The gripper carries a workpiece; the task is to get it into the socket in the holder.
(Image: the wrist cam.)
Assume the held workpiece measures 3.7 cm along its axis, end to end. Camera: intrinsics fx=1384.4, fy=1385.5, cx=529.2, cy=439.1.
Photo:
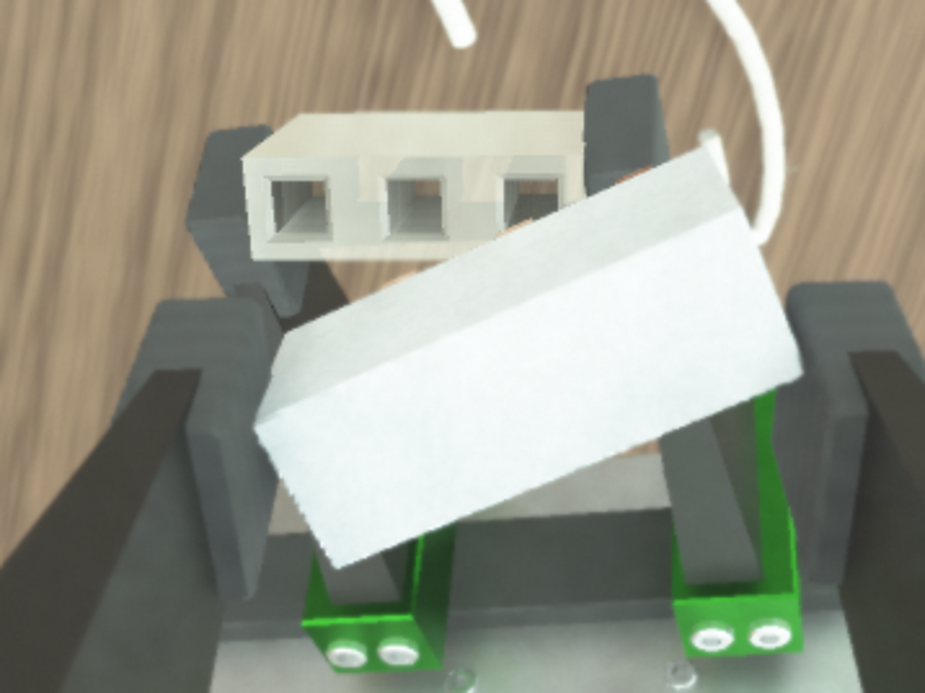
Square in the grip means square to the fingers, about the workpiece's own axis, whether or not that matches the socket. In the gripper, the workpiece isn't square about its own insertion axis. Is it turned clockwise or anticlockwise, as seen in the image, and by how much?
anticlockwise, 23°
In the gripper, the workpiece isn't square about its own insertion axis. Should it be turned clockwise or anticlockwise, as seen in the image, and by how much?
clockwise, 23°
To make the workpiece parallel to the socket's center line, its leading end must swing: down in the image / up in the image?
Down
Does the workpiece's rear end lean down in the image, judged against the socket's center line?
Yes
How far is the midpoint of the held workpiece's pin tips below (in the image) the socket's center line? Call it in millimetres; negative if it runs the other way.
0.3
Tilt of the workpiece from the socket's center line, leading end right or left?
Left
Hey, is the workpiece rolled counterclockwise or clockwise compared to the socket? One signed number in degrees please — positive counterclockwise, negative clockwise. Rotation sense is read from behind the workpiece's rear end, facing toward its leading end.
23
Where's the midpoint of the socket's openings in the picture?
[413, 208]
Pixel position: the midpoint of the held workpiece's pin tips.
[522, 242]
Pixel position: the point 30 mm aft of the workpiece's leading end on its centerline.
[525, 362]
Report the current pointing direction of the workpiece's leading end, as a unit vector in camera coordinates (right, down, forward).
[-0.01, -0.43, 0.91]
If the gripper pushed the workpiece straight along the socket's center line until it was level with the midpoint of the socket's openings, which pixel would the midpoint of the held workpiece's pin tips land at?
[531, 213]
